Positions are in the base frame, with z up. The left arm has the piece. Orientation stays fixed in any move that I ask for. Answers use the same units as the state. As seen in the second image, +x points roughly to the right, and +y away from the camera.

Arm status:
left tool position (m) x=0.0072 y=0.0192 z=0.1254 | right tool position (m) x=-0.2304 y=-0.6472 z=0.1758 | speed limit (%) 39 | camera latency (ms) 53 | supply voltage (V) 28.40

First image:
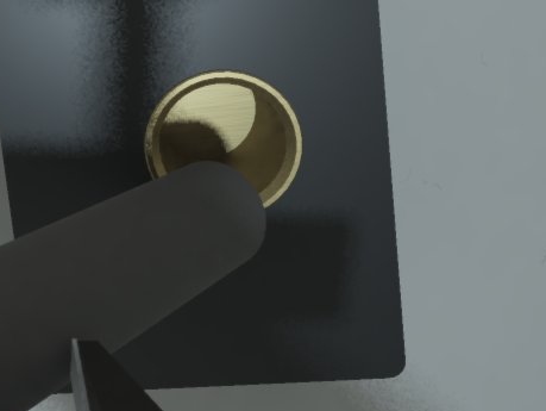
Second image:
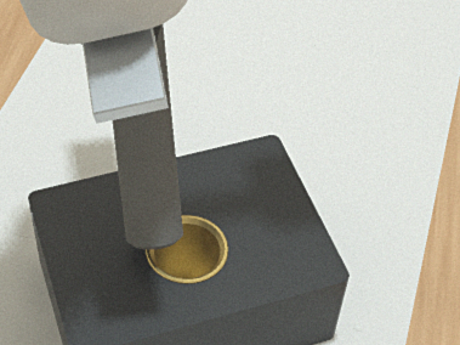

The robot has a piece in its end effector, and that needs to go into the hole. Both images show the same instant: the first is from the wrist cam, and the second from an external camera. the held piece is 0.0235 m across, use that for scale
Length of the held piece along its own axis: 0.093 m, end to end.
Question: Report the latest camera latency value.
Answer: 53 ms
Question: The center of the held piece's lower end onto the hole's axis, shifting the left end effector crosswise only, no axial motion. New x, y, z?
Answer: x=0.0204 y=0.0202 z=0.1254
